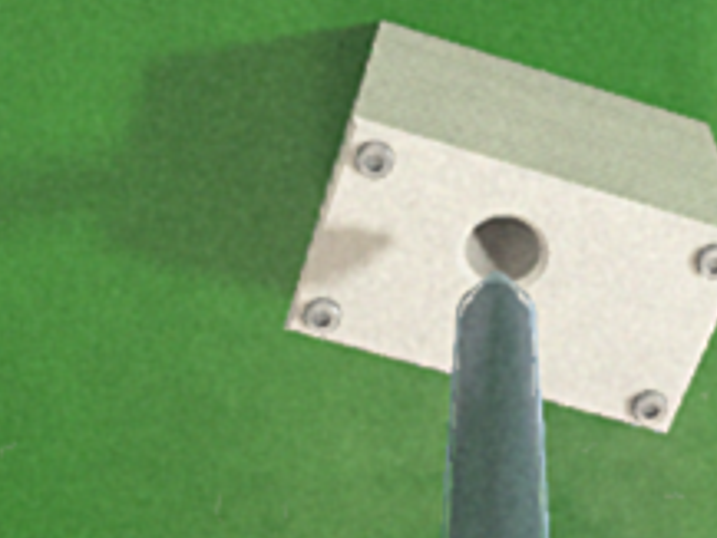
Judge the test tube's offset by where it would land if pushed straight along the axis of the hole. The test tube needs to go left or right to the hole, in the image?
Right

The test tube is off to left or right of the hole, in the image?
Left

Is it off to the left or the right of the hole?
left

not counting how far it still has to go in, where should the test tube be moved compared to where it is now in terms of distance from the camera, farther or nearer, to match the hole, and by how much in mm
farther, 7 mm
